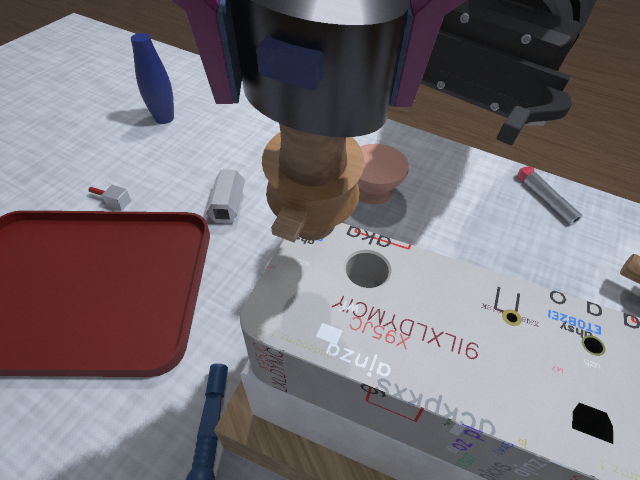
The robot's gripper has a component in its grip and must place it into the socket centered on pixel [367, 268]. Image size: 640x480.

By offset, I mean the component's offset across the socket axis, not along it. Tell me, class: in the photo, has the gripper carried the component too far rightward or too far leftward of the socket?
It has carried it too far leftward.

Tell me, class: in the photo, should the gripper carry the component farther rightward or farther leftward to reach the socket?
It should carry it farther rightward.

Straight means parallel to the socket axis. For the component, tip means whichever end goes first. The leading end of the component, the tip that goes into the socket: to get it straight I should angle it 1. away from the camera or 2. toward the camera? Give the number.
2

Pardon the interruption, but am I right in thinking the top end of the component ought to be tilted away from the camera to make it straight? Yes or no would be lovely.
Yes

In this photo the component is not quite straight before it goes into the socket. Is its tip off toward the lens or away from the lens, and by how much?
Away from the lens, 8°

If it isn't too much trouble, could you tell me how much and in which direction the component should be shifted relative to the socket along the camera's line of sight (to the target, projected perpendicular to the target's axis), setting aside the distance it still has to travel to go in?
1 mm toward the camera

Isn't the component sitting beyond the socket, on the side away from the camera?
Yes
